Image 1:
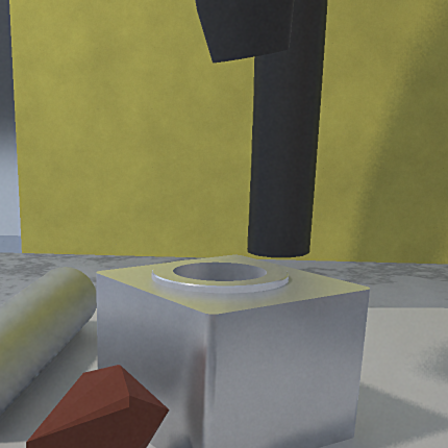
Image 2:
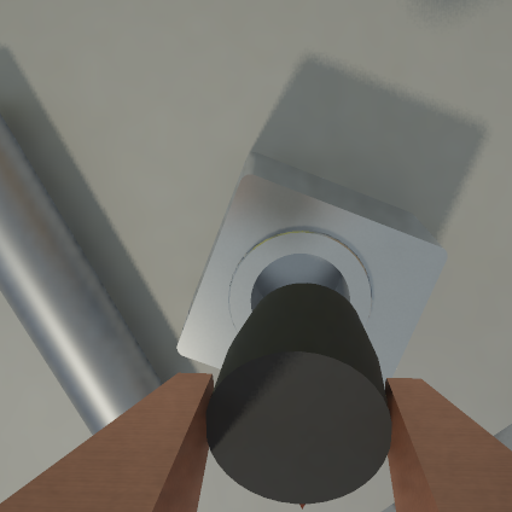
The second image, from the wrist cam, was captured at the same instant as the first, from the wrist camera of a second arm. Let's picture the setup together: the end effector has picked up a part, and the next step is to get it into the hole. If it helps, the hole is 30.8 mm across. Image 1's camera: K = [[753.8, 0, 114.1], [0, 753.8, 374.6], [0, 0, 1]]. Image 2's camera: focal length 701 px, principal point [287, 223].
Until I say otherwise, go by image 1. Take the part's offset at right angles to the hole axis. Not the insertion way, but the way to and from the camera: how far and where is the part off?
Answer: 15.1 mm too far from the camera

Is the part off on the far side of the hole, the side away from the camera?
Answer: Yes

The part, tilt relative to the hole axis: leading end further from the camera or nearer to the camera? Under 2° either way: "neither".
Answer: further

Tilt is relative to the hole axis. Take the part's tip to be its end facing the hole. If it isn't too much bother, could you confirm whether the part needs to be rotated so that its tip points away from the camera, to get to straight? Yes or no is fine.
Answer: No

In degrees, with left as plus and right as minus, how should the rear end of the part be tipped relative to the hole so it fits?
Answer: -9°

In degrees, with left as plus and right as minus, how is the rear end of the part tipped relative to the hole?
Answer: +9°

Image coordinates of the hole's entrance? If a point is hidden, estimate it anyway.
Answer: [219, 271]

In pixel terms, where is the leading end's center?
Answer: [250, 55]

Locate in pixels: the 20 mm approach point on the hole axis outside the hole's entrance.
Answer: [221, 209]

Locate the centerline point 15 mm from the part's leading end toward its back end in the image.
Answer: [245, 4]

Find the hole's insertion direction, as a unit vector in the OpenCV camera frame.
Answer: [0.01, 0.94, 0.33]

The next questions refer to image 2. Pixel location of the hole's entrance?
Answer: [300, 301]

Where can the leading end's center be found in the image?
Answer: [305, 333]

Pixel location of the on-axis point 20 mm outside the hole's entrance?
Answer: [303, 325]

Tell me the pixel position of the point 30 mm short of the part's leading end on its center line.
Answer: [298, 425]

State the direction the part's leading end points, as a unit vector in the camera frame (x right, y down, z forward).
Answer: [0.06, -0.38, 0.92]

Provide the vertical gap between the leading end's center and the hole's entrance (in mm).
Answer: 66.4 mm

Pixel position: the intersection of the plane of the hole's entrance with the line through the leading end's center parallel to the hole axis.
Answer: [295, 249]

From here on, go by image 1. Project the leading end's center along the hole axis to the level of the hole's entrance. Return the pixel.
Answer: [240, 262]
